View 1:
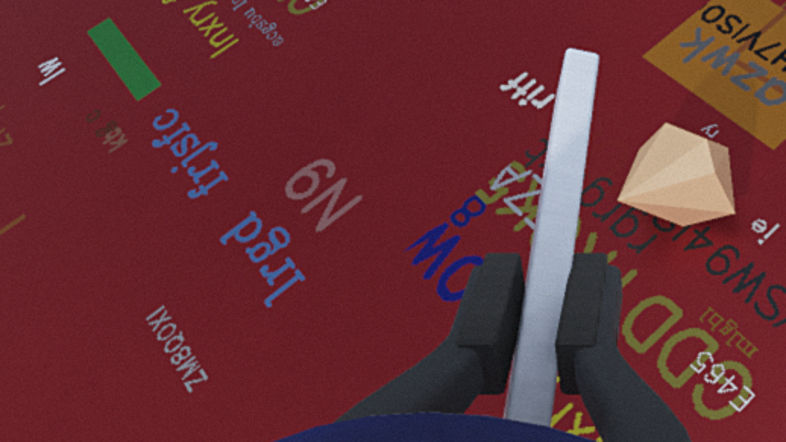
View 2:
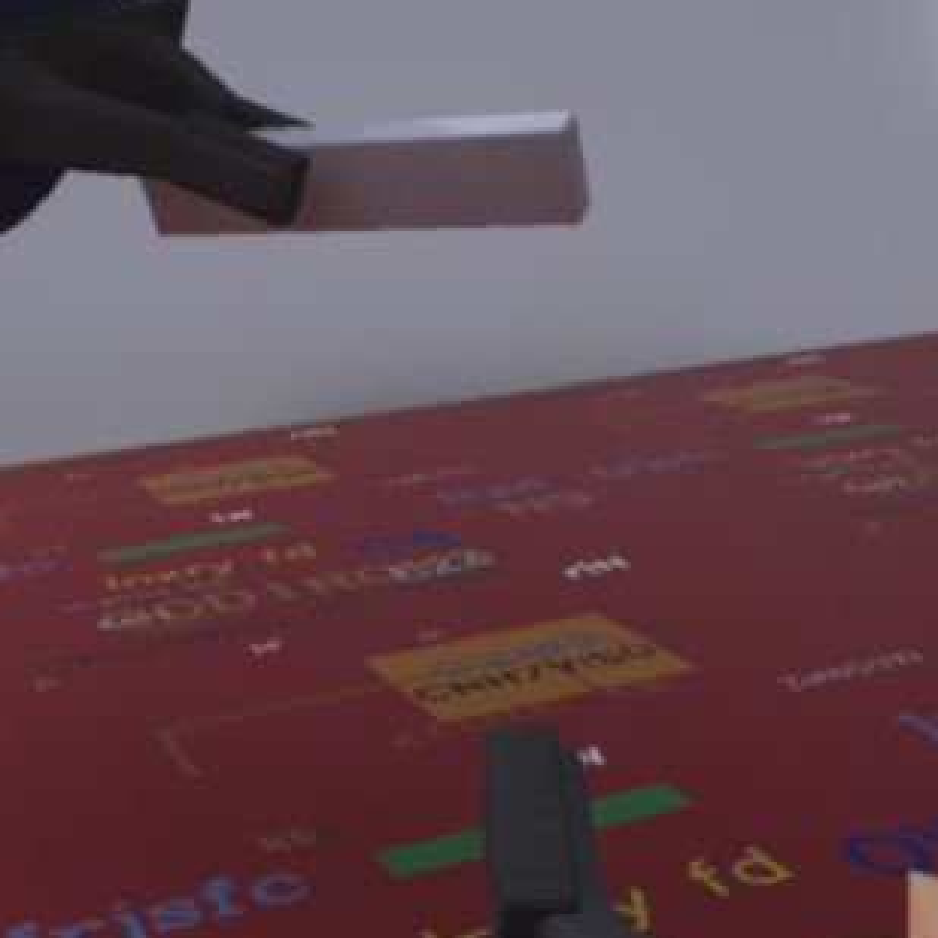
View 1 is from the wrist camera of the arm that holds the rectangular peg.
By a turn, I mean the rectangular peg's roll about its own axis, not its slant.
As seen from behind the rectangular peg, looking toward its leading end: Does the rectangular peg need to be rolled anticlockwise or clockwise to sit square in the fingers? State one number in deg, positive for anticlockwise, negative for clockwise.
15.5
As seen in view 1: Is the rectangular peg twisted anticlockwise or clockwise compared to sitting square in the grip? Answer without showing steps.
clockwise
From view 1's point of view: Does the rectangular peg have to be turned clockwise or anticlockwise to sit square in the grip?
anticlockwise
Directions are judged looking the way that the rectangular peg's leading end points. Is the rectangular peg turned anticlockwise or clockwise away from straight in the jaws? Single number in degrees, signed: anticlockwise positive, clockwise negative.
-15.5
